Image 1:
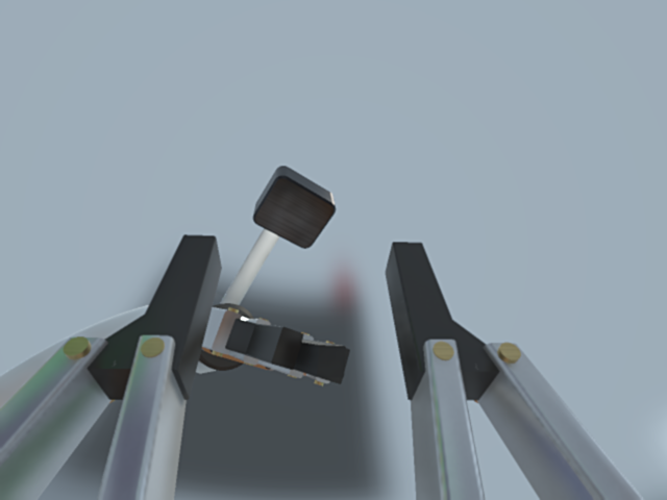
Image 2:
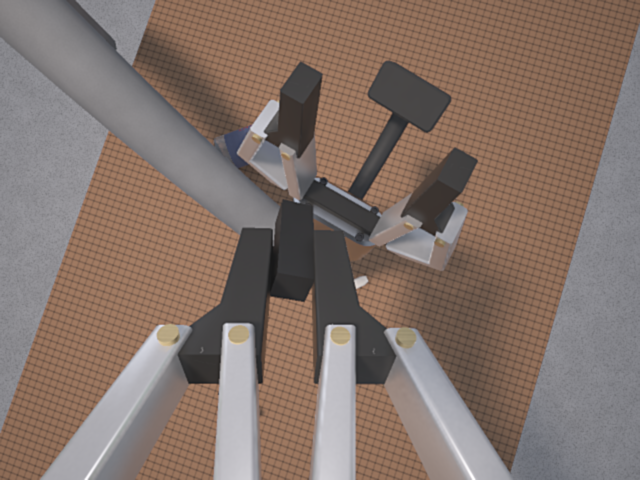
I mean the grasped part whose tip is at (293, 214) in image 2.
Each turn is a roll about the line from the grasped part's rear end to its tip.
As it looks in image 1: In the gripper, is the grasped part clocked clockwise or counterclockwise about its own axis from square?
counterclockwise

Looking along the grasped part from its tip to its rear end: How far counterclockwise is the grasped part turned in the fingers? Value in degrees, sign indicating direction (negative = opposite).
14

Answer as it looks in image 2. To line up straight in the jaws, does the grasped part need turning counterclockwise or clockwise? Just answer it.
counterclockwise
